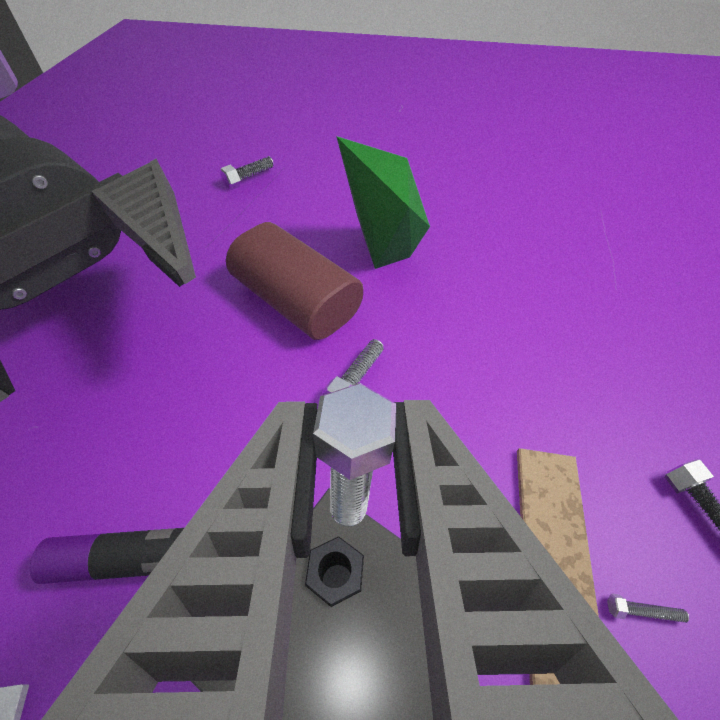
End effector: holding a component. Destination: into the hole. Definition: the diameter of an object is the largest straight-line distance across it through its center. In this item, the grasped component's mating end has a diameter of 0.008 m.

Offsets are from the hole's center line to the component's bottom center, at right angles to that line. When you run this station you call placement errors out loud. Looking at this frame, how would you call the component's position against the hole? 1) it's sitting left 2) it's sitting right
2
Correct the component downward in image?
Yes
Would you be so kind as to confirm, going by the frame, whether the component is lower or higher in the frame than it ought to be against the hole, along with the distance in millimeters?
Higher, 5.0 mm
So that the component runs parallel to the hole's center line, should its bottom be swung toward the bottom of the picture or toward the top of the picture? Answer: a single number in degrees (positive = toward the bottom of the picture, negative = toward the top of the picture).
-6
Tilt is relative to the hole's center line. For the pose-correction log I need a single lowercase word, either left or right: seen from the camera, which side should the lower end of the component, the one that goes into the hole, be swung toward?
right
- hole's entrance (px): (334, 569)
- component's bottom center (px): (348, 509)
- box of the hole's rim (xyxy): [318, 551, 351, 588]
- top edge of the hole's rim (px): (335, 551)
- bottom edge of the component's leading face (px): (348, 526)
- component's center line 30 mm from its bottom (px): (354, 435)
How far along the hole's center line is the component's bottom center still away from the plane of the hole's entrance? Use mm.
Hard to tell from nearly end-on: about 34 to 48 mm. A side view would settle it.
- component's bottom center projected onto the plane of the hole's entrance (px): (350, 550)
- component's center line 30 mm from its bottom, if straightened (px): (345, 452)
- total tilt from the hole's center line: 7 degrees
